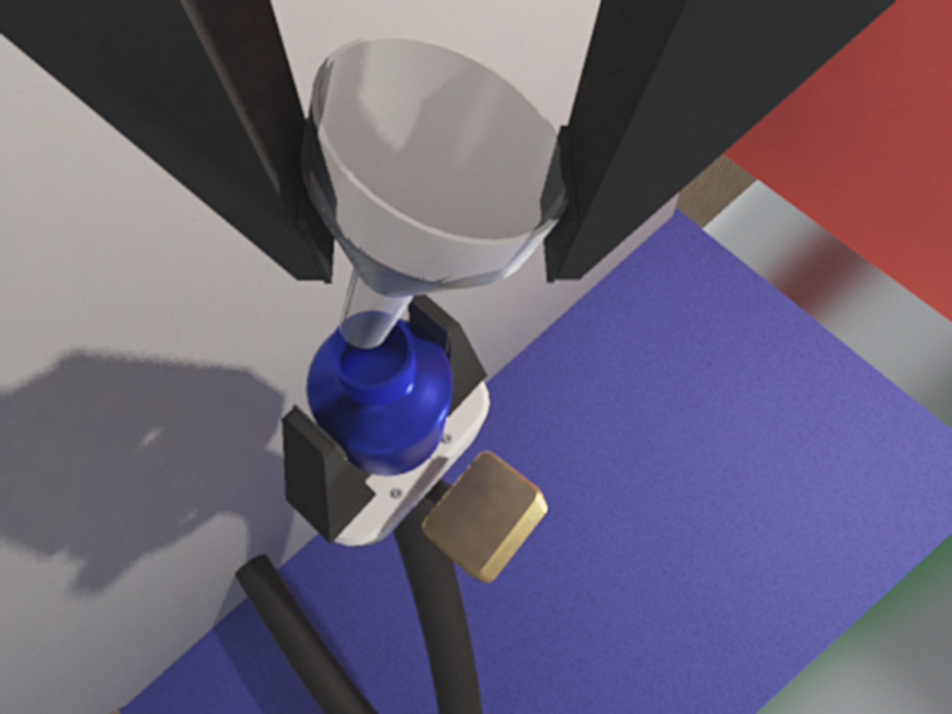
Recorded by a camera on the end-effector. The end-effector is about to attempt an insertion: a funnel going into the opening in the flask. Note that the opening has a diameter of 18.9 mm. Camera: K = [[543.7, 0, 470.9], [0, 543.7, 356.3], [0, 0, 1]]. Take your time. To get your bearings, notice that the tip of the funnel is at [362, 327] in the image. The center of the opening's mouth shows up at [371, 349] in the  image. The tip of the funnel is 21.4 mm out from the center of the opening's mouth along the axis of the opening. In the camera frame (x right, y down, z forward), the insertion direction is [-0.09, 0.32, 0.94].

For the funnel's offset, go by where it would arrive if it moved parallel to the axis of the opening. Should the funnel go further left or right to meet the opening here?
right
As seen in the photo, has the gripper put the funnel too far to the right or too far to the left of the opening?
It has put it too far to the left.
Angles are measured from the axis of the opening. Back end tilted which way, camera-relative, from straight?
Away from the camera.
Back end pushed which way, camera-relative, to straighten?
Toward the camera.
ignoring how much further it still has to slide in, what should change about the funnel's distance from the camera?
make it farther
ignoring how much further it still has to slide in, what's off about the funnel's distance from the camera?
it's too close
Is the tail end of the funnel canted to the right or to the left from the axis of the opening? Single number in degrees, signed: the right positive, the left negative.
19.3
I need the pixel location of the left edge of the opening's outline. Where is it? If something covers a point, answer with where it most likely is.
[334, 358]
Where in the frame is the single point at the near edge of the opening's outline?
[380, 383]
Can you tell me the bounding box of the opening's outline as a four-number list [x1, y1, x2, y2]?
[334, 315, 408, 384]
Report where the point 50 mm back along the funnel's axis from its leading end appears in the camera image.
[439, 160]
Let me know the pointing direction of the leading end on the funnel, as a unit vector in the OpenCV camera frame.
[-0.38, 0.43, 0.82]
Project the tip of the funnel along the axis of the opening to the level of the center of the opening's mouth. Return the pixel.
[371, 358]
